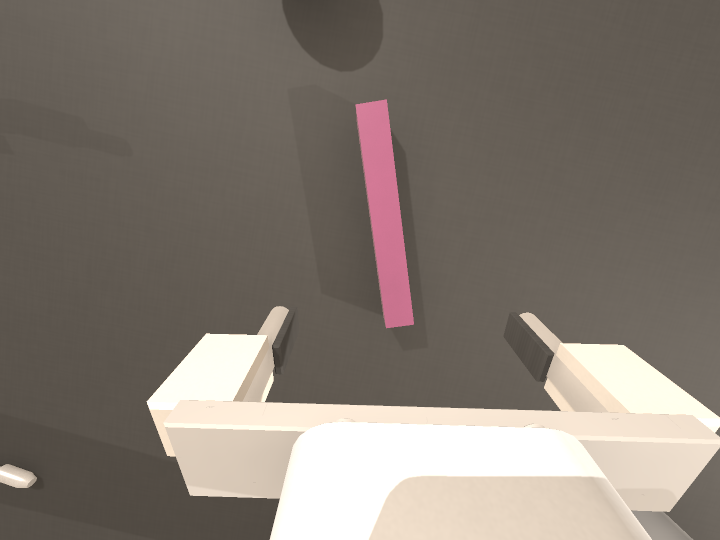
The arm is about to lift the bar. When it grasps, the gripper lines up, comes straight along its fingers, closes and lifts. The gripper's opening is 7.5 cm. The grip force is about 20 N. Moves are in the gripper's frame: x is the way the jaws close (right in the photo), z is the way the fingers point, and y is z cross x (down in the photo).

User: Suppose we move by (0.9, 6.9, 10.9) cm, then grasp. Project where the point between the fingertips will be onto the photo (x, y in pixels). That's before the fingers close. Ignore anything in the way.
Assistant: (390, 318)

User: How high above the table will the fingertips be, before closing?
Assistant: 0.9 cm

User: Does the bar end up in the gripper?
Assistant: Yes.

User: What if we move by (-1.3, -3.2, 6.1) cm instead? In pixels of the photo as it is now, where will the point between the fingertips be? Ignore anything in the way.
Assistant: (367, 202)

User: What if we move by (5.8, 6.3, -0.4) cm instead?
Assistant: (525, 452)

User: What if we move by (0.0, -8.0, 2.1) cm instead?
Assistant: (413, 72)

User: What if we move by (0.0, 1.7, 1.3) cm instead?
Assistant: (395, 337)

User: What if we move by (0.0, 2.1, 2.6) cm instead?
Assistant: (392, 328)

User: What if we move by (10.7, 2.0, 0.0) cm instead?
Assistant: (675, 373)

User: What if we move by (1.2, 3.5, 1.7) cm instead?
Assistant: (417, 365)

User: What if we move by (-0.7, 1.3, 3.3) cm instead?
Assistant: (377, 305)
